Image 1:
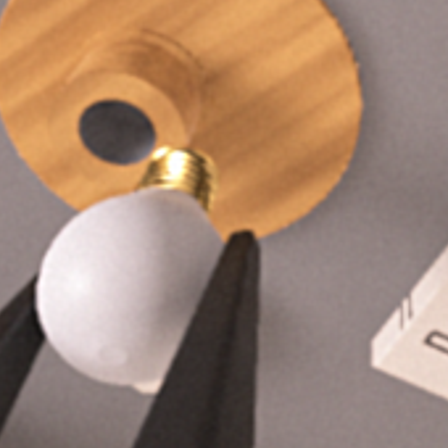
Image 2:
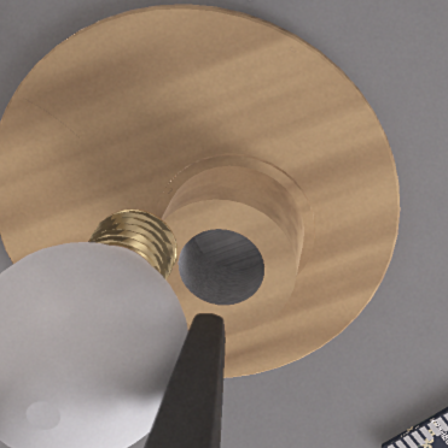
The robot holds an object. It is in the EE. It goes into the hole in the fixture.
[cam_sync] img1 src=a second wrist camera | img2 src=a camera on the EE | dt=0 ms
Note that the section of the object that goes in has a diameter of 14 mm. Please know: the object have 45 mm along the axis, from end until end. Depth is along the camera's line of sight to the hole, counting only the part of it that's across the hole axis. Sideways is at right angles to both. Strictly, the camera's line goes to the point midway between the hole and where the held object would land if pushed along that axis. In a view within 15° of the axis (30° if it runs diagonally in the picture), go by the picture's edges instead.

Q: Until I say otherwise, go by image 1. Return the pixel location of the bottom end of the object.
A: [183, 175]
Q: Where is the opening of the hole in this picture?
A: [117, 132]
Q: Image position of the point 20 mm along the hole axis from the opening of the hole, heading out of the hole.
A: [83, 192]
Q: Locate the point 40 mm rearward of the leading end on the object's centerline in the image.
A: [122, 328]
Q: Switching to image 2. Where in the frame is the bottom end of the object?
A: [136, 245]
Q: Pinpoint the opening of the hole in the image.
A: [221, 267]
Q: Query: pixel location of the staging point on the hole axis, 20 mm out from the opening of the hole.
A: [199, 329]
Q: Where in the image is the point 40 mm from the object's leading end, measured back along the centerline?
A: [57, 389]
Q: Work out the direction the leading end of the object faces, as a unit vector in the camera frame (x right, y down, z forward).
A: [0.00, -0.36, 0.93]
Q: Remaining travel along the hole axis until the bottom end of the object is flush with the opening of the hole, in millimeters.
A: 7.3 mm
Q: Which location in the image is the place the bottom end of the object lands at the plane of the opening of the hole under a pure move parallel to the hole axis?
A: [147, 225]
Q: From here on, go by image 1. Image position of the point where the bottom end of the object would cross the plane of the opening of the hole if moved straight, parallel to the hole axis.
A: [192, 154]
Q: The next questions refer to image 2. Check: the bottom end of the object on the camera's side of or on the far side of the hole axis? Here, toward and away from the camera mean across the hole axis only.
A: Camera's side
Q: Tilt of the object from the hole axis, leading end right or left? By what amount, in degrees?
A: 0°
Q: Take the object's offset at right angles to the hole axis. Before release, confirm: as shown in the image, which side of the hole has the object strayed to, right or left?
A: Left
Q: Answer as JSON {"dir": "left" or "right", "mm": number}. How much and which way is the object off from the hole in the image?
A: {"dir": "left", "mm": 14.5}
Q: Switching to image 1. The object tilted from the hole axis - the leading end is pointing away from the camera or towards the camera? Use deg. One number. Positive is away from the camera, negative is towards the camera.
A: 0
